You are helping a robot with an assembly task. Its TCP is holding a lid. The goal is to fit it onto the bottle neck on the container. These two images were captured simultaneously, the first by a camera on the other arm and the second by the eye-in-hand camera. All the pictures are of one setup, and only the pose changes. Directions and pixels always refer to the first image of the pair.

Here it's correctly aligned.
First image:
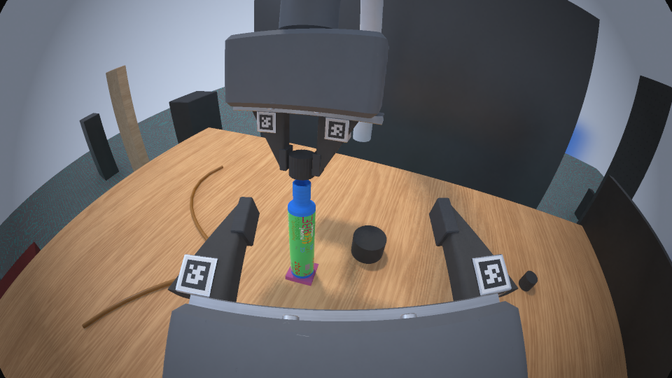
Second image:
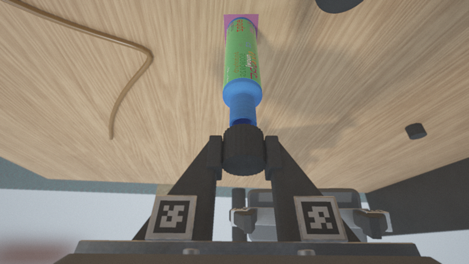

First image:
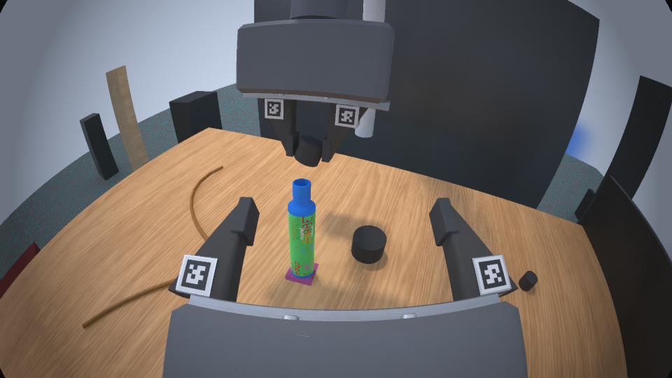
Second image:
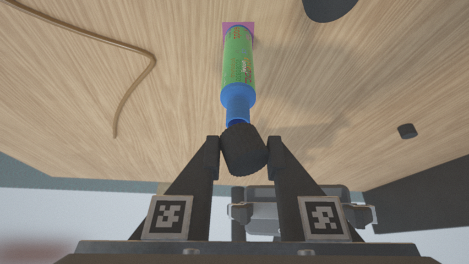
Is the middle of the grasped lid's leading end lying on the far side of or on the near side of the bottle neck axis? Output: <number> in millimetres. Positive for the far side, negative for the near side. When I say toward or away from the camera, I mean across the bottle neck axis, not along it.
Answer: +9.7

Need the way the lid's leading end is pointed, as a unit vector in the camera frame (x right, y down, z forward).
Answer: [-0.42, 0.79, 0.46]

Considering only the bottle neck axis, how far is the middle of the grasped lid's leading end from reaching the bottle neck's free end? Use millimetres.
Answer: 16.8 mm

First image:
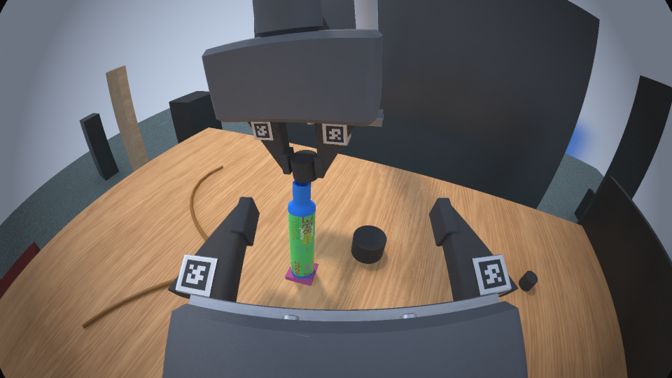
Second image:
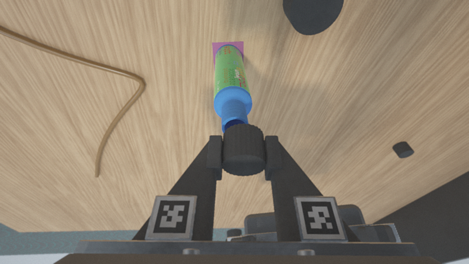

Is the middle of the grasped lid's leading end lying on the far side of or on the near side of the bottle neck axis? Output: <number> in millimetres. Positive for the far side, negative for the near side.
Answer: -1.2

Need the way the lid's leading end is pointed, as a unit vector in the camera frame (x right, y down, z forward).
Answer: [0.04, 0.77, 0.64]

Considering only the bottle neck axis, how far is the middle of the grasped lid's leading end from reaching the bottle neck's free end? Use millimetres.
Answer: 7.5 mm

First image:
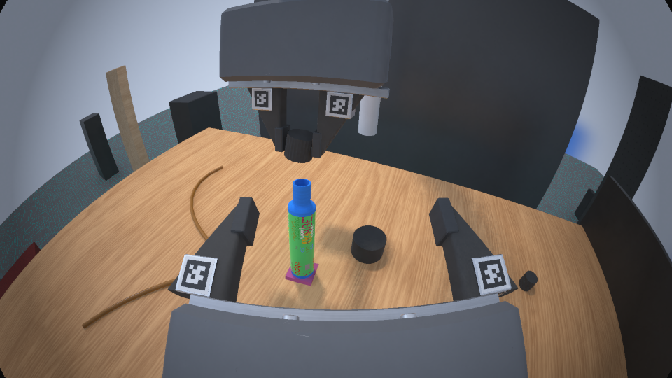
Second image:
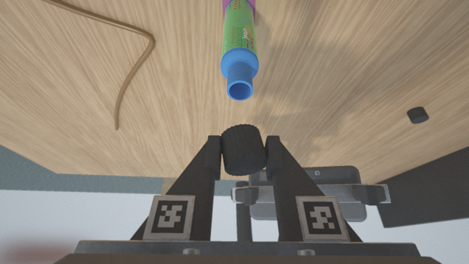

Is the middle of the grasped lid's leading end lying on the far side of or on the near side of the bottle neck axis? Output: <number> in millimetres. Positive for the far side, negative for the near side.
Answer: -7.7

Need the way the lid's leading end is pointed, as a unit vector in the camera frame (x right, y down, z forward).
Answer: [-0.24, 0.80, 0.55]

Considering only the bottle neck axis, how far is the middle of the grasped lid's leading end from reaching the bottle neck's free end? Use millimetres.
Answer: 27.2 mm

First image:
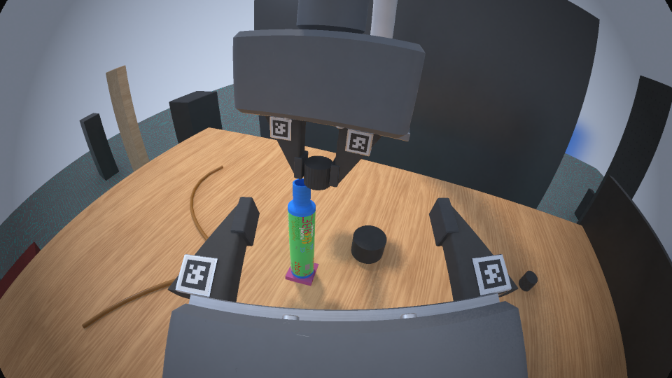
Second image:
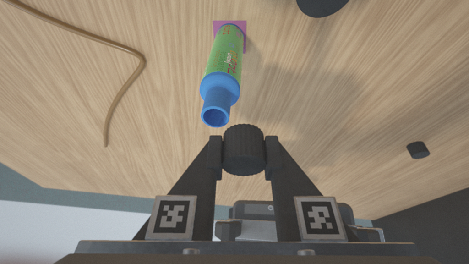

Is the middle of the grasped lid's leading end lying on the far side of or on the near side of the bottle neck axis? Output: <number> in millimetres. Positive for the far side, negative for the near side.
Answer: -11.6

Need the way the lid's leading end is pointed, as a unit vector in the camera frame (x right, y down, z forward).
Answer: [-0.10, 0.81, 0.58]

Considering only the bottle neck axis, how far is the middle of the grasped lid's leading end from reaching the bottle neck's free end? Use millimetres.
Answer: 6.6 mm

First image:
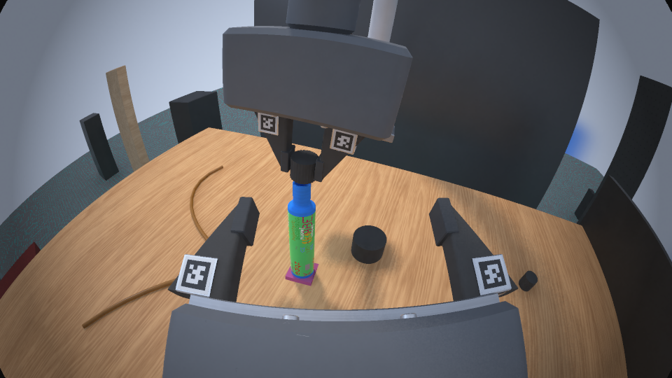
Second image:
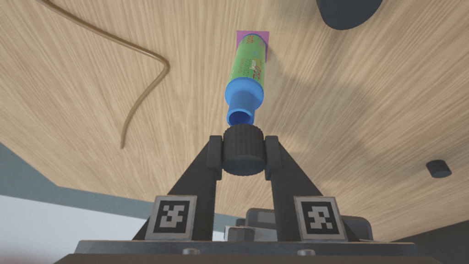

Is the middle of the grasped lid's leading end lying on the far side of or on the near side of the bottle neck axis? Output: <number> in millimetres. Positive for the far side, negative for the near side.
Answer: -4.9

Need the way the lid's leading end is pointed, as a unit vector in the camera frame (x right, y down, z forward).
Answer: [-0.15, 0.76, 0.63]

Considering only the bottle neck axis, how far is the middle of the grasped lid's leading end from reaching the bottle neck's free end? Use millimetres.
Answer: 8.6 mm
